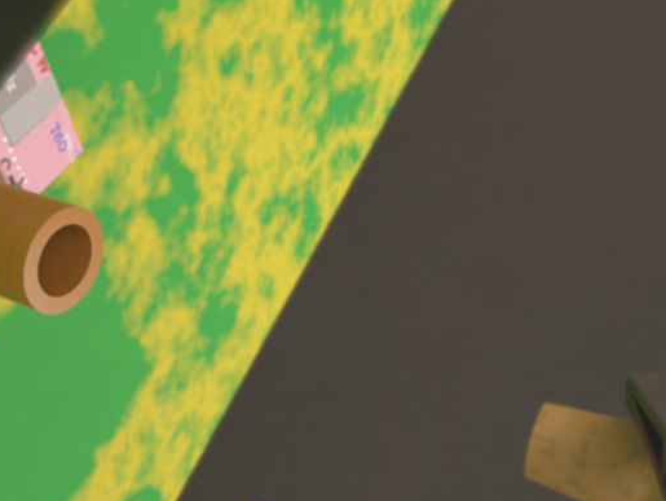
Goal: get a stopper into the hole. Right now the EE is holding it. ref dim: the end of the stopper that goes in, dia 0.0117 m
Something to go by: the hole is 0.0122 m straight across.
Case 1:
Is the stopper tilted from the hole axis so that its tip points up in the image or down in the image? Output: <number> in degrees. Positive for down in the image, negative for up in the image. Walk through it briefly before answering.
Tip at (536, 439)
10 mm back along its center line: (616, 465)
If it were straight, that would be at (615, 467)
The difference has a component of 2.0 px up in the image
At about 8.4 px/mm, that's 2.0 / 8.4 = 0.2 mm
Its back end leans asin(0.2 / 10) = 1° that way, so its tip points down in the image
Answer: 1
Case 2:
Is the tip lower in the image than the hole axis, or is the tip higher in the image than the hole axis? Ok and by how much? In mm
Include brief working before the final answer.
Tip at (536, 439), hole at (65, 260)
Gap along the axis ≈ 80.0 mm
Pushed straight in, it lands at (58, 271)
Its miss has a component of 12.5 px down in the image
Scale that way ≈ 6.38 px/mm
Offset = 12.5 / 6.38 = 2.0 mm
Answer: lower, 2.0 mm
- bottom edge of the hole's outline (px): (51, 296)
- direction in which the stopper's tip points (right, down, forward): [-0.90, -0.22, 0.38]
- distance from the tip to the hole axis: 2.1 mm
